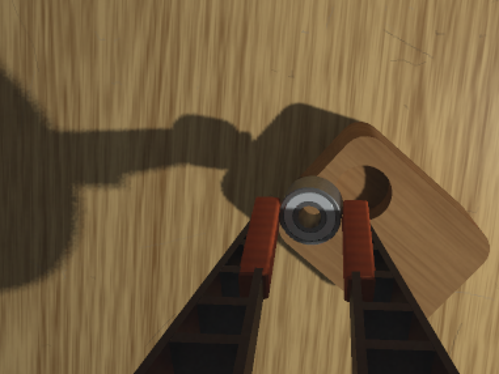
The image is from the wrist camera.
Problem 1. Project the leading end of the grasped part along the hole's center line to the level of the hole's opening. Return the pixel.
(314, 190)
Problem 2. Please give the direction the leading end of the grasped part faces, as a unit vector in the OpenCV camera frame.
[0.10, -0.22, 0.97]
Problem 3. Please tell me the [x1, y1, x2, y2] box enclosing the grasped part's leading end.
[284, 176, 343, 230]
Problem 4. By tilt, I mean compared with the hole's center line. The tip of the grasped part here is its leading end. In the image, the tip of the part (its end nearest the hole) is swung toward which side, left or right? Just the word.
right
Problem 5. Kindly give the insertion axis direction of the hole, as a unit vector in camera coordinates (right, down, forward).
[0.00, -0.15, 0.99]
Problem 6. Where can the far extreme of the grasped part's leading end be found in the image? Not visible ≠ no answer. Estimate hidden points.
(316, 230)
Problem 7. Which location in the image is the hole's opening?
(363, 193)
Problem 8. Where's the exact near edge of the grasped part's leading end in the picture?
(310, 176)
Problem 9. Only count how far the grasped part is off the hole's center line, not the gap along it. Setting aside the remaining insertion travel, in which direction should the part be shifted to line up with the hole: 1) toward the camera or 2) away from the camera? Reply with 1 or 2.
2
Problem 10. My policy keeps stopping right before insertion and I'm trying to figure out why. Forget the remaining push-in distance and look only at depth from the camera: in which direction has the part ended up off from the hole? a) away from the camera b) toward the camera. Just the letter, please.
b
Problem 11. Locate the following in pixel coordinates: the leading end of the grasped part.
(313, 203)
